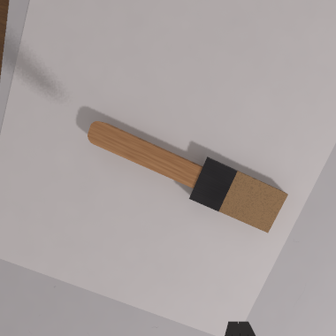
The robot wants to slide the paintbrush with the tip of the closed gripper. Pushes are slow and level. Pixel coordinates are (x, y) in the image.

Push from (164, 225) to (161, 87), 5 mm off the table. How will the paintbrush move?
It slides, and turns clockwise by about 35° (seen from above).
